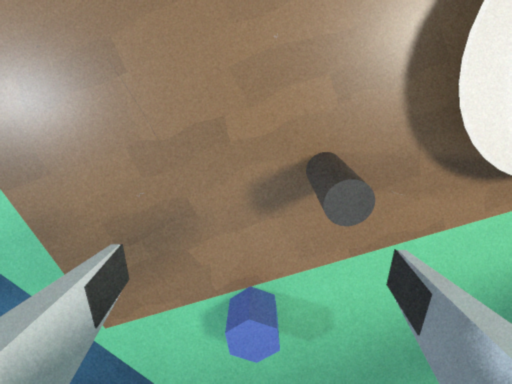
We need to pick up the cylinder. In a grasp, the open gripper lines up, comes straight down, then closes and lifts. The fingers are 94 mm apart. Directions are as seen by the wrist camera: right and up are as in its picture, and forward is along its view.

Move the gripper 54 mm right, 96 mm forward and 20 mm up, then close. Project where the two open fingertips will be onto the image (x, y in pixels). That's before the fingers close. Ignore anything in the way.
(267, 199) and (401, 201)

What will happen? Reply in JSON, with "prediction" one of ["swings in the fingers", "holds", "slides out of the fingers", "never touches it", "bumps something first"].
{"prediction": "holds"}

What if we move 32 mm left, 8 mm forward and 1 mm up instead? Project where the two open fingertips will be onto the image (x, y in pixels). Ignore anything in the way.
(52, 254) and (295, 259)

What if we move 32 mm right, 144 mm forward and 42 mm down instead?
(239, 268) and (346, 270)

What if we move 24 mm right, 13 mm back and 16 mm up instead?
(183, 221) and (486, 227)

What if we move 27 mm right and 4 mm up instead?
(201, 251) and (465, 256)

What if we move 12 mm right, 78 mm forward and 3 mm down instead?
(201, 235) and (349, 238)

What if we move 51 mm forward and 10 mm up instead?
(170, 220) and (344, 223)

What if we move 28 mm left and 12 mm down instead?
(49, 296) and (311, 302)

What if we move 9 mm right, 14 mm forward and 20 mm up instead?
(164, 203) and (395, 207)
